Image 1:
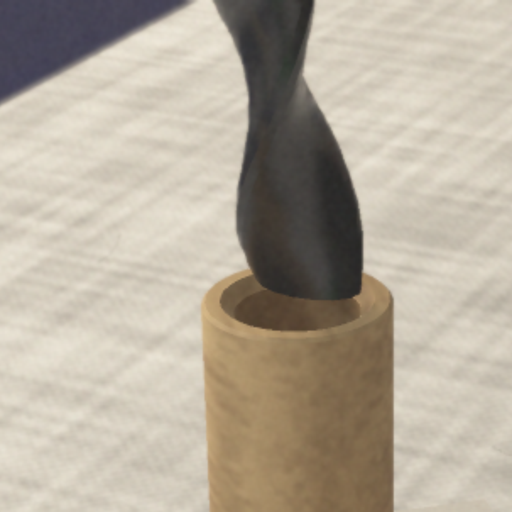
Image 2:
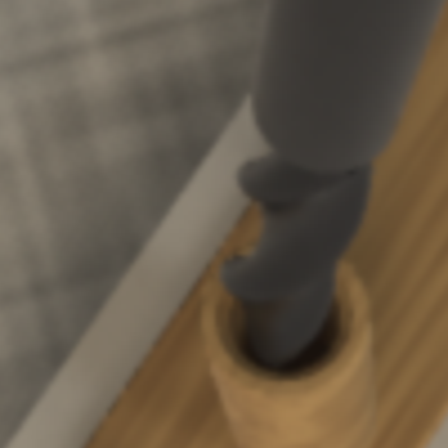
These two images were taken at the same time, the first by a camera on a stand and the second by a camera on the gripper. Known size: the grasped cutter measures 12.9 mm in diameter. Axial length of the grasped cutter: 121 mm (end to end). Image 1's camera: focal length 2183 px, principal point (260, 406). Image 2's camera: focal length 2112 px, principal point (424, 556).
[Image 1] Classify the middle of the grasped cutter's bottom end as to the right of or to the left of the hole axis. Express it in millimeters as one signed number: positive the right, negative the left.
+1.2

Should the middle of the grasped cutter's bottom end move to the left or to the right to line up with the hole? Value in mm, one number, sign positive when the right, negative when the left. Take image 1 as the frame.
-1.2

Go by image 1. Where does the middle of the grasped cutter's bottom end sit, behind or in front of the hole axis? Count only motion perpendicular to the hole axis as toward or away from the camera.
Behind

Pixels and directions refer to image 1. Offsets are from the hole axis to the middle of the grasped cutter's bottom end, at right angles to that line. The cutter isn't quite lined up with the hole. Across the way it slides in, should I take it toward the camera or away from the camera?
toward

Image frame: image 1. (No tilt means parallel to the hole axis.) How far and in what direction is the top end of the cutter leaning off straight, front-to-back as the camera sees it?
4° toward the camera

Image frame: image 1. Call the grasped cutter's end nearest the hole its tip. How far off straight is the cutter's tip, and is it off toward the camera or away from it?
4°, away from the camera

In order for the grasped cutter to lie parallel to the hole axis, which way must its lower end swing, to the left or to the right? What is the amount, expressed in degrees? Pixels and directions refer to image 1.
7° left

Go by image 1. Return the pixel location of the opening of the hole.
(297, 298)

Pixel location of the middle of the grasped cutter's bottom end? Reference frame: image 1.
(308, 284)

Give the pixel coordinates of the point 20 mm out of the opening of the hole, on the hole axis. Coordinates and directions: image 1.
(293, 113)

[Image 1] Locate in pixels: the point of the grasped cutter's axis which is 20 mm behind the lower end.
(279, 106)

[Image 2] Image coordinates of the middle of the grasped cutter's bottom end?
(268, 313)

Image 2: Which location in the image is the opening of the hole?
(284, 315)

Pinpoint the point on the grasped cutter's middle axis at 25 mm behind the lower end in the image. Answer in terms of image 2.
(285, 249)

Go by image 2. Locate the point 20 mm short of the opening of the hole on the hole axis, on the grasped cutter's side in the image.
(272, 257)

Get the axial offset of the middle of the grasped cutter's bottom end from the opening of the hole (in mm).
1.0

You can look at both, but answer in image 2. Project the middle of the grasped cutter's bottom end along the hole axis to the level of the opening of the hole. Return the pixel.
(268, 315)

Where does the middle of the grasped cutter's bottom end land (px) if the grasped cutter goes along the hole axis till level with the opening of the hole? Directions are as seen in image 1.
(308, 293)

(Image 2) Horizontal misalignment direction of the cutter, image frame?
left
